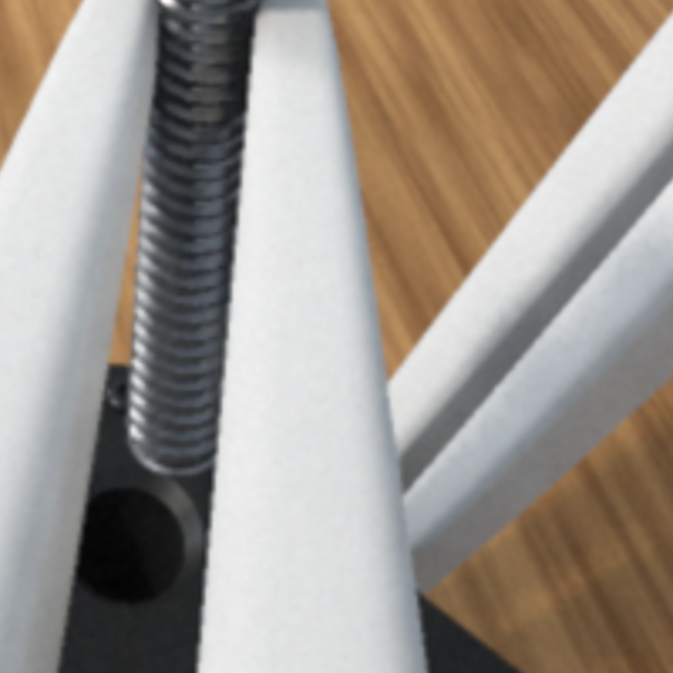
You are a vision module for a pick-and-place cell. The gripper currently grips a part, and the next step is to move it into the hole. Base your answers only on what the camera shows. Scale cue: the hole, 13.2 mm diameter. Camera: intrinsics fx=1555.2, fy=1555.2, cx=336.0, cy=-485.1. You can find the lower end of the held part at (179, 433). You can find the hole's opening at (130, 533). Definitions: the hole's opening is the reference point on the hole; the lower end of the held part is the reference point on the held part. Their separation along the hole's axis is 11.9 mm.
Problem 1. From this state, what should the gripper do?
Tilt the part's upper end 10 deg to the right, pivoting on its lower end. Move the part 1.9 mm to the left and 3.8 mm nearer to the camera. Then guide it straight in.

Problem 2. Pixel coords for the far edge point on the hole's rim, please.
(147, 480)

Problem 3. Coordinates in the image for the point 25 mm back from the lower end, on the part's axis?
(192, 252)

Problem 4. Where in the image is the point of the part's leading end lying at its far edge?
(192, 391)

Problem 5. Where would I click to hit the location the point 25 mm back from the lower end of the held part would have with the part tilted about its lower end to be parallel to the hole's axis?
(231, 265)

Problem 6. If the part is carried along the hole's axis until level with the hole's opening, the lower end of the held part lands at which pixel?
(156, 508)

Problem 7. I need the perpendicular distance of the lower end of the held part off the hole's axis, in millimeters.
4.3
